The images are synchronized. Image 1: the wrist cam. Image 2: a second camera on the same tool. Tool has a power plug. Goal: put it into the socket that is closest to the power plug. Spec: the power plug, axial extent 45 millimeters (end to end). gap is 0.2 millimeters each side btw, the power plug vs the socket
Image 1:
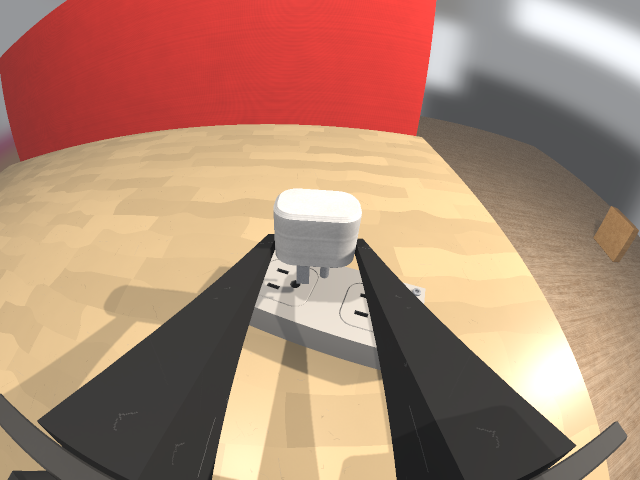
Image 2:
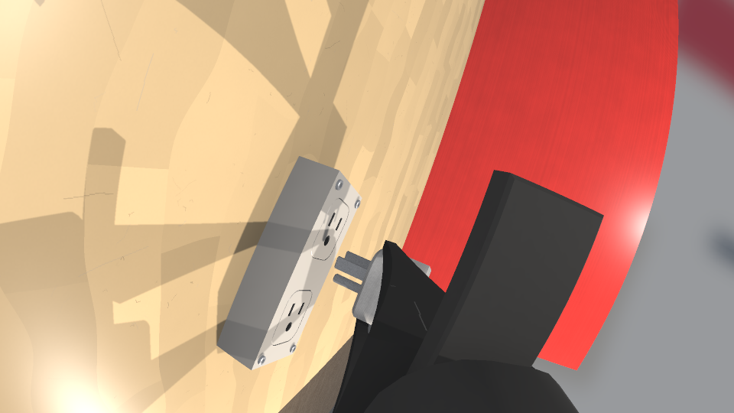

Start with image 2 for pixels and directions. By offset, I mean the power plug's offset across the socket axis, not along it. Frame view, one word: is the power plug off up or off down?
down
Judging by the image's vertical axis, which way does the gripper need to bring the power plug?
Up
